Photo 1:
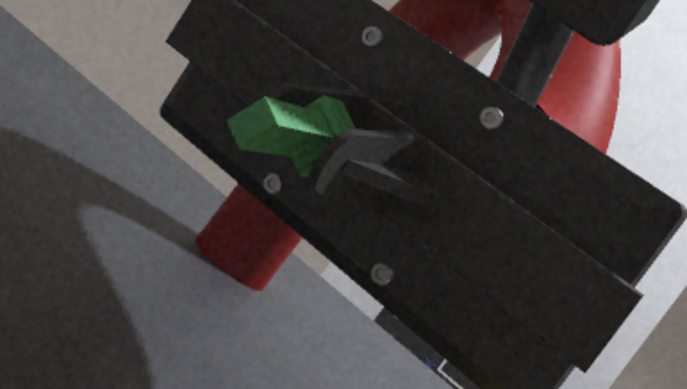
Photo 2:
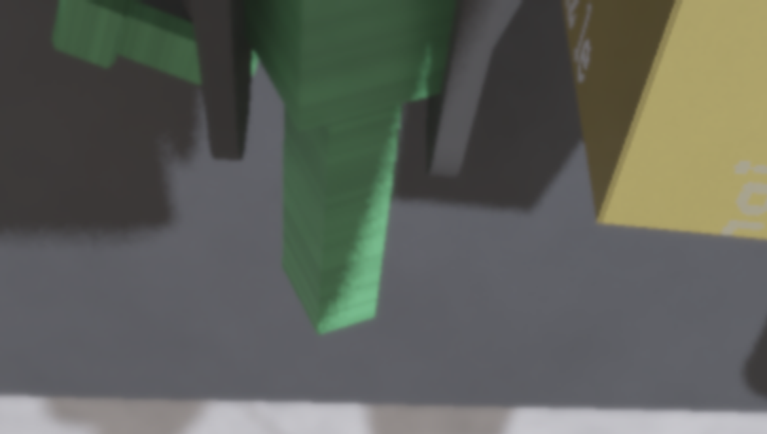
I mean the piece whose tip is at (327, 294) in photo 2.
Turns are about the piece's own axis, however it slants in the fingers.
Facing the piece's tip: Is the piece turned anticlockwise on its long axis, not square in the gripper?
no

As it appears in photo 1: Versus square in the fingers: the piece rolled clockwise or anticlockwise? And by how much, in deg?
26 degrees clockwise

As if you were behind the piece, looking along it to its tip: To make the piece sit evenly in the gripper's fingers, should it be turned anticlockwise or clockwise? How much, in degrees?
26 degrees clockwise

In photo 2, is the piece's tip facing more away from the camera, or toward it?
away
